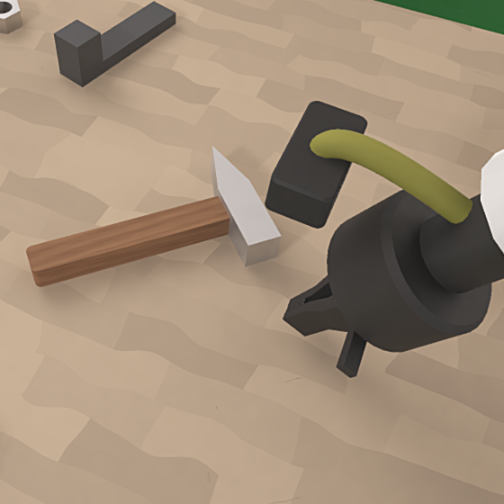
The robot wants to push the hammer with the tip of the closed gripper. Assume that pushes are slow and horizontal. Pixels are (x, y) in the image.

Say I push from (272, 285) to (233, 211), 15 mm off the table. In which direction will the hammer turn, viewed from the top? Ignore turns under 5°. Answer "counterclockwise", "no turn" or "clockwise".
no turn
